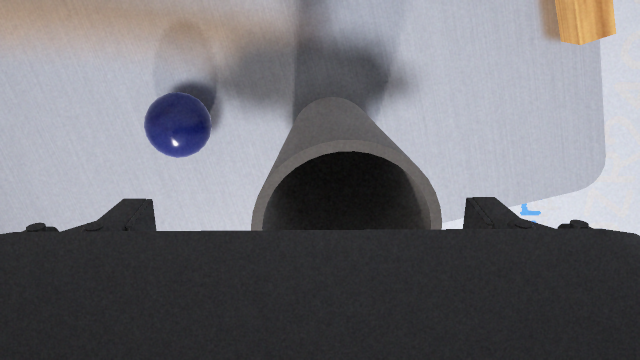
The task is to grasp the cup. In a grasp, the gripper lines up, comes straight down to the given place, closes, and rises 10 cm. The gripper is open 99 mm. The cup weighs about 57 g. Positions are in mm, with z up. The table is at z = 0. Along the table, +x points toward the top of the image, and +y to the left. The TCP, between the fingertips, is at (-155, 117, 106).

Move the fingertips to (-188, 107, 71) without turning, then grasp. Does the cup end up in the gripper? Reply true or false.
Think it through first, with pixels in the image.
Open fingertips: (215, 254) and (455, 253)
Their height above the table: 71 mm
Way in: clear.
The fingers overlap it by 40 mm from their tips.
They meet a corner or a slope.
That's too steep for friction to hold.
Answer: false

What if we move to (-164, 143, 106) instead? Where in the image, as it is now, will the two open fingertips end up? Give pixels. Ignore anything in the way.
(78, 242) and (383, 240)

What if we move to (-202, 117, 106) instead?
(170, 337) and (450, 334)
